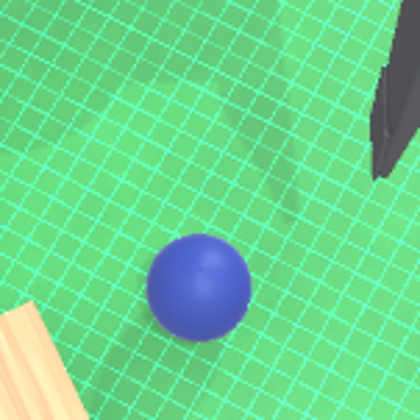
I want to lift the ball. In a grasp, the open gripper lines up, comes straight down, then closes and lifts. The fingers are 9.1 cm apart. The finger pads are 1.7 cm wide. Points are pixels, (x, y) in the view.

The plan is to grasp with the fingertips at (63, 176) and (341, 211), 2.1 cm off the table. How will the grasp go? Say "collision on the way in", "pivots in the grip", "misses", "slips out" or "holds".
misses
